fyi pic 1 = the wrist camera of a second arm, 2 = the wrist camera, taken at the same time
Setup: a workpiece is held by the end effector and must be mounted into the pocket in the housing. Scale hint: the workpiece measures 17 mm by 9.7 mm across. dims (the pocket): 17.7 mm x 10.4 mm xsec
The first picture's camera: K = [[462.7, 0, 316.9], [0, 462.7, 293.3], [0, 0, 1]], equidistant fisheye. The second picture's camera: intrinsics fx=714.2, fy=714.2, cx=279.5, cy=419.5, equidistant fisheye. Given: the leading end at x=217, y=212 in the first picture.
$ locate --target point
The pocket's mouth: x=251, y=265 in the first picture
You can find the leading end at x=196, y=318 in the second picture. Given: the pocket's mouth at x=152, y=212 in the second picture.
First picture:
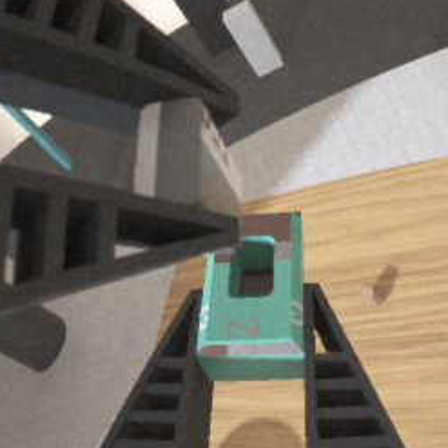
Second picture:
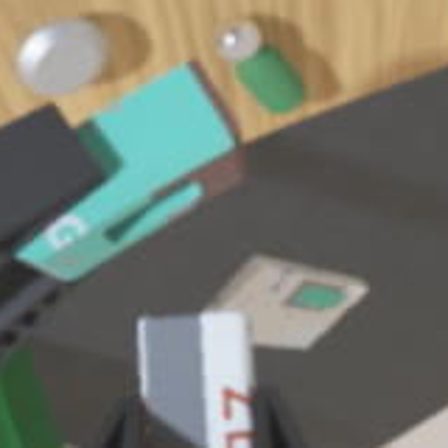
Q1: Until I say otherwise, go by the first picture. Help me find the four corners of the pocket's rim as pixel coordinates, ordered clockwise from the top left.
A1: x=232, y=238, x=274, y=235, x=273, y=296, x=226, y=298
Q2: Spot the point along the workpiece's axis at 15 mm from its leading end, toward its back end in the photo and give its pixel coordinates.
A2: x=195, y=185
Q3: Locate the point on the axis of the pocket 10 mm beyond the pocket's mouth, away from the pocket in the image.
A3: x=244, y=237
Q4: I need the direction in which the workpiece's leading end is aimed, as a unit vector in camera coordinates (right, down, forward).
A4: [0.04, 0.14, 0.99]
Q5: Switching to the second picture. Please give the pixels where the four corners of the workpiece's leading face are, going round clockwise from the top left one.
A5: x=136, y=318, x=247, y=309, x=251, y=318, x=150, y=325
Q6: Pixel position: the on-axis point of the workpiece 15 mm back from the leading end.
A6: x=201, y=412
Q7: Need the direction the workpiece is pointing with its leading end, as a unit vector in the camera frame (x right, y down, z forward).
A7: [-0.06, -1.00, -0.01]
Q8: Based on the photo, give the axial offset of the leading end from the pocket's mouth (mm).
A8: 20.1 mm
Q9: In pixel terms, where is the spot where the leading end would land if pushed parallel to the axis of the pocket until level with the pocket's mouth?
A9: x=137, y=213
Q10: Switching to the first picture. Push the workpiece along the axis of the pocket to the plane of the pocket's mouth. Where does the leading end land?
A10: x=234, y=273
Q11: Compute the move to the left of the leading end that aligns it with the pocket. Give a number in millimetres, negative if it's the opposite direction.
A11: -4.2
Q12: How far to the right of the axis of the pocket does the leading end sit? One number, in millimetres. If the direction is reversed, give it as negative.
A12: -4.2
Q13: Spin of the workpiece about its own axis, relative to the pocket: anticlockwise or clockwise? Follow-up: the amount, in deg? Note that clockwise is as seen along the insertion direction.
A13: 0°
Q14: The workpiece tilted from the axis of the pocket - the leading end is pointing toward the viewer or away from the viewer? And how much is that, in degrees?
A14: Away, 25°
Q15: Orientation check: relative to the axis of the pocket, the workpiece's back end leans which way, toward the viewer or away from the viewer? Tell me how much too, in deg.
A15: Toward, 25°
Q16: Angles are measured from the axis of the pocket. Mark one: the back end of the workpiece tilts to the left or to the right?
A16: left
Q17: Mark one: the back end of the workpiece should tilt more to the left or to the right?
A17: right
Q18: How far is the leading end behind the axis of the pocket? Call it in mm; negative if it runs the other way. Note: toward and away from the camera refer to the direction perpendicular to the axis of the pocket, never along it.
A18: -0.9
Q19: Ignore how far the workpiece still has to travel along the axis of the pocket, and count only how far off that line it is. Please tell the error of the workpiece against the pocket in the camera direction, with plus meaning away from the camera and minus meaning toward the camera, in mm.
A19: -0.9 mm
